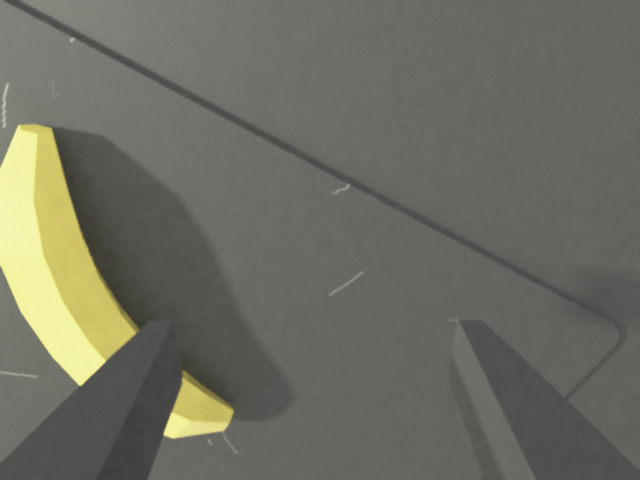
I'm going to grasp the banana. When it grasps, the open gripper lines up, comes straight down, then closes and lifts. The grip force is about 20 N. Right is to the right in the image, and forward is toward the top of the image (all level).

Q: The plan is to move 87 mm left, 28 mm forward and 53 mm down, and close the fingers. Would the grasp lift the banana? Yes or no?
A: Yes

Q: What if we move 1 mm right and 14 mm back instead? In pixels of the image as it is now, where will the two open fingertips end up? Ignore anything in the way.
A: (189, 397) and (448, 396)
